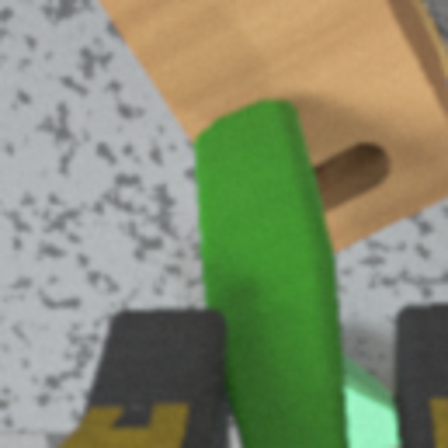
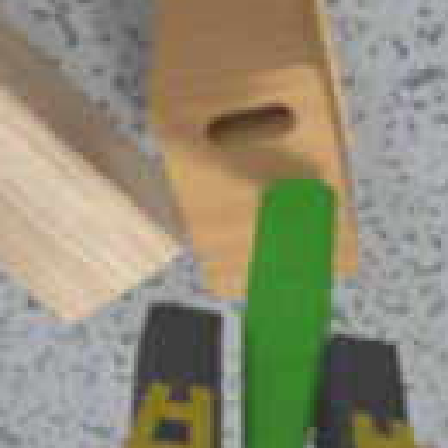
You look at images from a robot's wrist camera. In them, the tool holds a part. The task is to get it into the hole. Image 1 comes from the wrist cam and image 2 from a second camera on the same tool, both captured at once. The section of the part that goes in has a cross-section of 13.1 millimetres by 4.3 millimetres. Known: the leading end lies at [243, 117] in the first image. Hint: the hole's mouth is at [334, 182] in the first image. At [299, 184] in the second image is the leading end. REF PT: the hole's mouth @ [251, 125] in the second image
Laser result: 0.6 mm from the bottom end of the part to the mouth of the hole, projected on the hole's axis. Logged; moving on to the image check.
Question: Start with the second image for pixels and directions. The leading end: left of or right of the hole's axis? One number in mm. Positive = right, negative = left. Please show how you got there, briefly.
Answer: Leading end at [299, 184], hole at [251, 125]
Gap along the axis ≈ 0.6 mm
Pushed straight in, it lands at [299, 182]
Its miss has a component of 44.9 px right
Scale that way ≈ 6.01 px/mm
Offset = 44.9 / 6.01 = 7.5 mm
=> 7.5
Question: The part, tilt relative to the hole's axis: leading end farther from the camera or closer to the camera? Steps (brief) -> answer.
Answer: If it were straight, the part would be seen about 37° from end-on
It's seen about 32° from end-on
Its back end leans 37 - 32 = 5° closer to the camera, so its leading end points farther from the camera
=> farther
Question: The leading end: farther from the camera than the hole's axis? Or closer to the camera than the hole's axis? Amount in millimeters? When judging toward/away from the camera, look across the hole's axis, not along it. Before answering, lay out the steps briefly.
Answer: The second image: leading end at [299, 184], hole at [251, 125]
The first image: leading end at [243, 117], hole at [334, 182]
Let g be the gap along the axis, d the offset away from the second image's camera, and s the offset to the right in the second image
s ≈ 7.5 mm
In the second image it looks 9.9 mm out along the axis: 0.56 g + 0.83 d - 0.03 s = 9.9
In the first image it looks -8.1 mm out along the axis: 0.41 g - 0.87 d + 0.27 s = -8.1
Solving: g = 0.5 mm, d = 11.9 mm
=> farther, 11.9 mm
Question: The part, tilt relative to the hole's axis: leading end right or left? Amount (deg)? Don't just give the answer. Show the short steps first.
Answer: Leading end at [299, 184]
50 mm back along its center line: [280, 383]
If it were straight, that would be at [316, 404]
The difference has a component of 35.6 px left
At about 7.36 px/mm, that's 35.6 / 7.36 = 4.8 mm
Its back end leans asin(4.8 / 50) = 6° that way, so its leading end points right
=> right, 6°
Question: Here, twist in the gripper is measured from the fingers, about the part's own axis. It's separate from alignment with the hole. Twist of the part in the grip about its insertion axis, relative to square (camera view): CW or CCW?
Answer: CCW
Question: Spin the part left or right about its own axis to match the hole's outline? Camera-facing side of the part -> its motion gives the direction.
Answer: left
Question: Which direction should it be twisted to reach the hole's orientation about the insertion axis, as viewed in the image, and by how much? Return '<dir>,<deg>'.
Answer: counterclockwise,8
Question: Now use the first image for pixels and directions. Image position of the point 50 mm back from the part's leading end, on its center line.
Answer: [282, 360]
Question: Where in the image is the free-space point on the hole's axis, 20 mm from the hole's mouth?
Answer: [336, 258]
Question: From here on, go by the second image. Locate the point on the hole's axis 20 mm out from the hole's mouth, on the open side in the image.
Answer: [253, 201]
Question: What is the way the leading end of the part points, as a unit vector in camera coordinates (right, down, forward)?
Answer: [0.08, -0.64, 0.76]
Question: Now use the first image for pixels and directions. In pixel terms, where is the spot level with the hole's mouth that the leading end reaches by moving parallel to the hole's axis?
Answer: [244, 115]
